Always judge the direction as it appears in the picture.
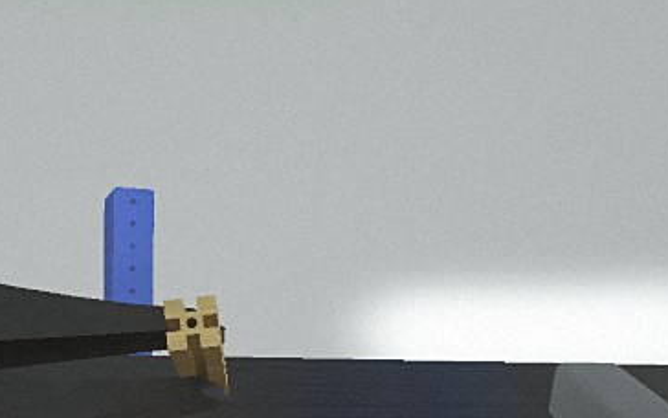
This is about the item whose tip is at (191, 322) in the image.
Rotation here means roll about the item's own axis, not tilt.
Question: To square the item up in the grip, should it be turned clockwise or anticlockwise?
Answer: Clockwise
